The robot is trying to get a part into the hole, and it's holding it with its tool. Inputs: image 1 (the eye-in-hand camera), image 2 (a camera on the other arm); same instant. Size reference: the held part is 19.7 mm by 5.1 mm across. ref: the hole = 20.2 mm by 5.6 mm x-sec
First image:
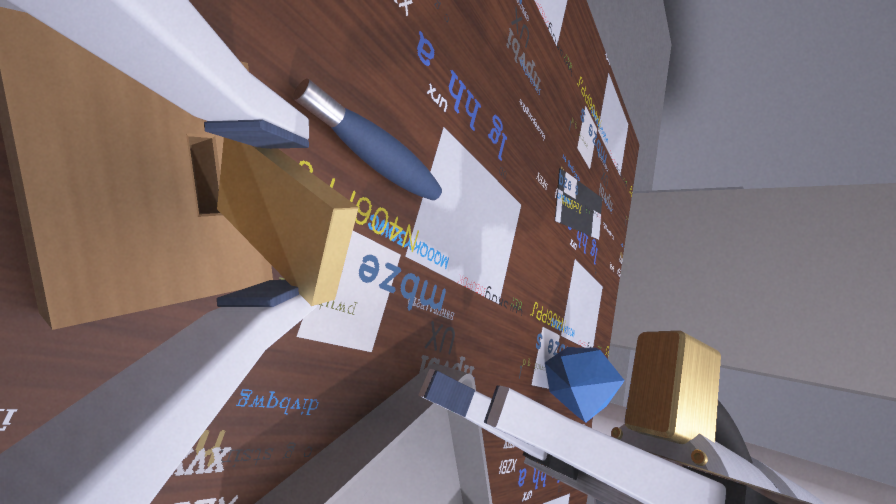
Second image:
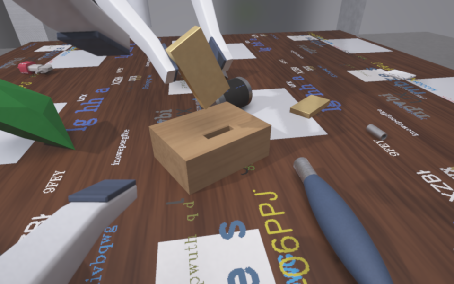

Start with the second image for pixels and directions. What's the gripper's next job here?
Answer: Swing the part's rear end 22 degrees to the right and 17 degrees further from the camera, pivoting on its tip. Move the part 1.5 mm to the right and 2.0 mm nearer to the camera. Then push it straight in.

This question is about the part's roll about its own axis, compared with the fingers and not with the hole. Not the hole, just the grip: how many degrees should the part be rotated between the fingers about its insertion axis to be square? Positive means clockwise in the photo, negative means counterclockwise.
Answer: 3°
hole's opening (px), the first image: (206, 175)
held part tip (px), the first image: (232, 168)
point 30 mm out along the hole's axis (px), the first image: (260, 165)
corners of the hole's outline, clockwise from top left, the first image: (189, 135), (213, 137), (222, 212), (200, 214)
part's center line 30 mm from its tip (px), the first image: (304, 231)
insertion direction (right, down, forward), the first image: [-0.78, -0.05, 0.62]
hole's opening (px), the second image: (219, 131)
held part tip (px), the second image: (215, 97)
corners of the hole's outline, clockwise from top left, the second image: (203, 134), (229, 124), (234, 128), (208, 138)
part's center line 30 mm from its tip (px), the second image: (192, 55)
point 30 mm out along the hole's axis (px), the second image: (217, 85)
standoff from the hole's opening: 22.0 mm
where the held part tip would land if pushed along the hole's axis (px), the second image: (216, 129)
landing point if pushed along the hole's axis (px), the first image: (196, 175)
